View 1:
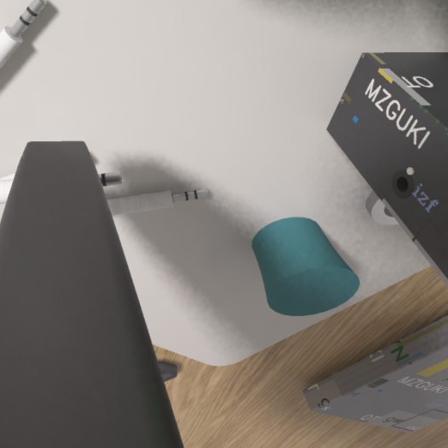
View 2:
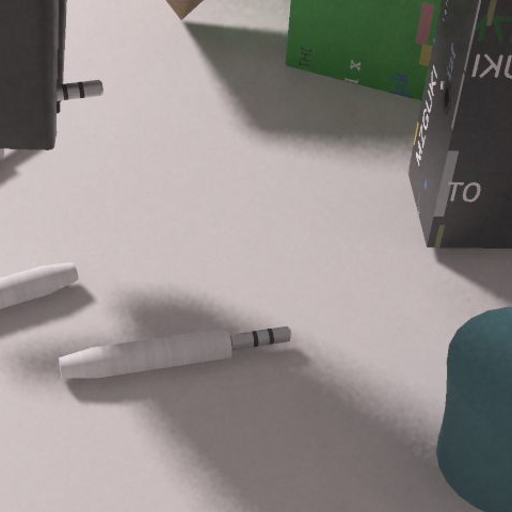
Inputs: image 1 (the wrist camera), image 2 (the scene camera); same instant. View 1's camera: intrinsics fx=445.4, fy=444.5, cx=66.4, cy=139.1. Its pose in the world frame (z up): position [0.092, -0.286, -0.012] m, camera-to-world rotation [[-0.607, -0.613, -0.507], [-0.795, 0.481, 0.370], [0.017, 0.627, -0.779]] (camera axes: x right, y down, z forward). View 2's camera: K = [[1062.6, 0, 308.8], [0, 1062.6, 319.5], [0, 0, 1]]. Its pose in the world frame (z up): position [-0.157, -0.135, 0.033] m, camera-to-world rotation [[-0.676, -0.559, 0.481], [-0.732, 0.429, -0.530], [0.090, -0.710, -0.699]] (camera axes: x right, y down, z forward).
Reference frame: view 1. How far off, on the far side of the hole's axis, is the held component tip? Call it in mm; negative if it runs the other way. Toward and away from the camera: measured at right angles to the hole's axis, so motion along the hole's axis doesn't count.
-0.4
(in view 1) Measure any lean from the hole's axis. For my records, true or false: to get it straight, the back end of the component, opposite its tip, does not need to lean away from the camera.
True
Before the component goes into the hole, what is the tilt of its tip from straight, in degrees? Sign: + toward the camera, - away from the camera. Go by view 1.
+10°
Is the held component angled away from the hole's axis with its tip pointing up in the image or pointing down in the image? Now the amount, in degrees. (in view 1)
6 deg up
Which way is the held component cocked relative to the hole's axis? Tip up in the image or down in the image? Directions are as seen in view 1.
Up
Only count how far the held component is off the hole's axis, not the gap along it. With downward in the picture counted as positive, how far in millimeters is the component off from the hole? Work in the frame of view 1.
-2.3 mm
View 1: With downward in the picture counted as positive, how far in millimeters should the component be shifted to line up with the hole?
+2.3 mm
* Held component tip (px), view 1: x=121, y=177
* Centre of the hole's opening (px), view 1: x=402, y=184
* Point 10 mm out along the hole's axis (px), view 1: x=366, y=184
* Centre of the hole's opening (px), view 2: x=447, y=97
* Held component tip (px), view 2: x=102, y=87
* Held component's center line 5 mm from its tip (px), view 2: x=79, y=90
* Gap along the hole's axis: 77.3 mm
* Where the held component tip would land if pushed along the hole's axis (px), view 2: x=444, y=97
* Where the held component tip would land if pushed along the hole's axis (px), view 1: x=402, y=175
